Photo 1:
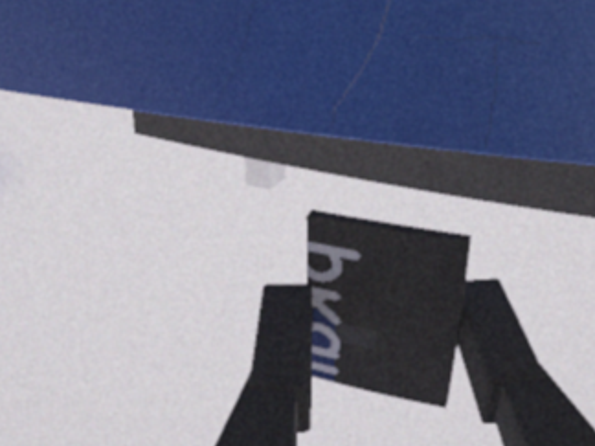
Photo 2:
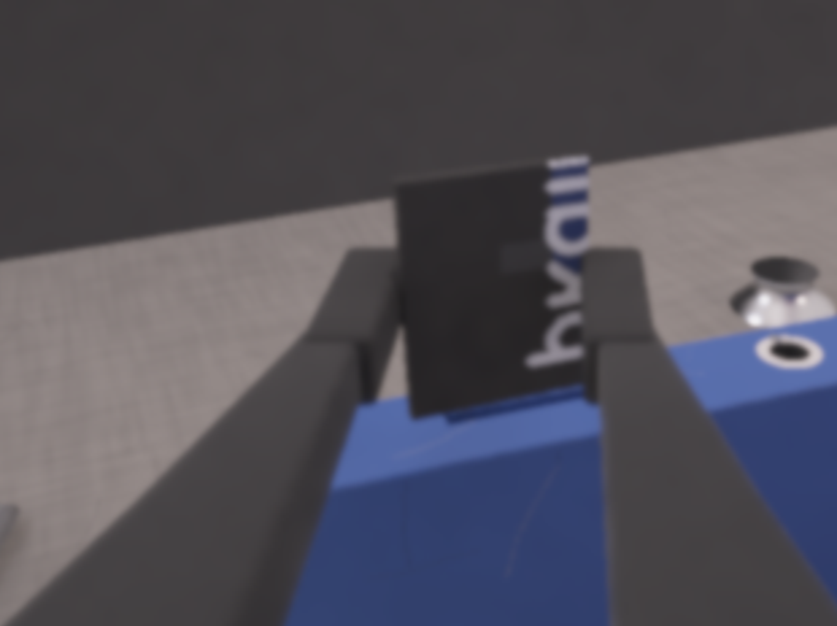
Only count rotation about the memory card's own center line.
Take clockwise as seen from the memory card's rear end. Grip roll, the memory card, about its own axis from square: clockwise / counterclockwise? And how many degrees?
counterclockwise, 22°
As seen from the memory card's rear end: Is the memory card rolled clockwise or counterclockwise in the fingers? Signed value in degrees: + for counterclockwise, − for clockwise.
22
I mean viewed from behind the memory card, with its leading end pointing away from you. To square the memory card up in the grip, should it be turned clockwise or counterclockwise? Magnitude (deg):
clockwise, 22°
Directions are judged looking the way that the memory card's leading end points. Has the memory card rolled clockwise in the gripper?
no
